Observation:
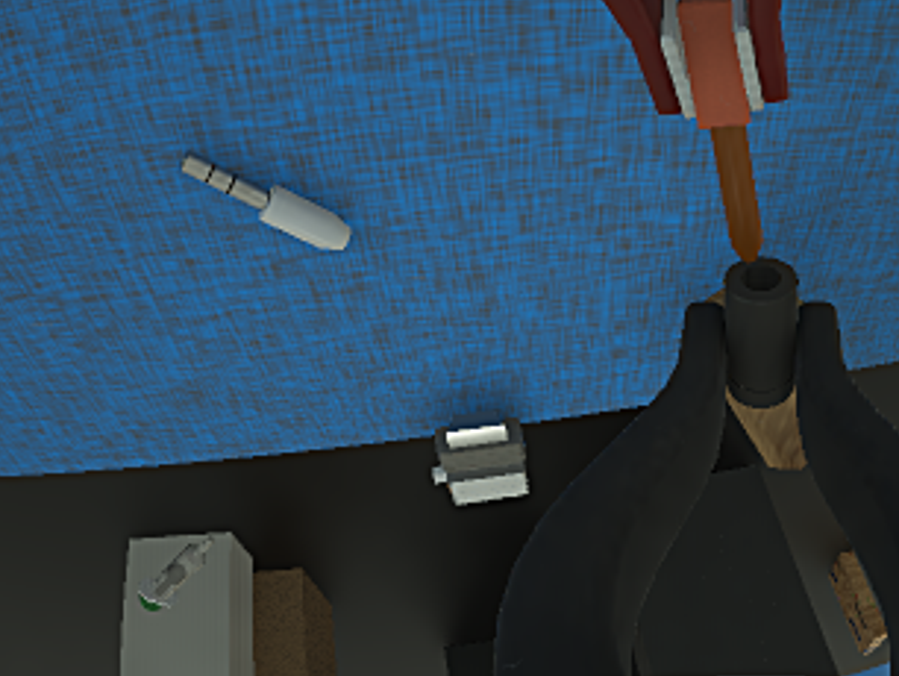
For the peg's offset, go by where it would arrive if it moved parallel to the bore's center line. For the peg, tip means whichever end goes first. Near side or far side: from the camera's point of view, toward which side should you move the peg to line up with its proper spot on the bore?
Near side
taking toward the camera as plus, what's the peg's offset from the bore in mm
-5.0 mm
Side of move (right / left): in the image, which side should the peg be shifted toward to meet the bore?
Right
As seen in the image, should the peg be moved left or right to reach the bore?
Right
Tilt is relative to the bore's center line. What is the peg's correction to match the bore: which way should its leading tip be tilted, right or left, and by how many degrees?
Left, 7 degrees
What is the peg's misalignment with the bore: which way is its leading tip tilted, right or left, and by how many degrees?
Right, 7 degrees
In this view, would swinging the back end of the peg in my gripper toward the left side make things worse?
Yes
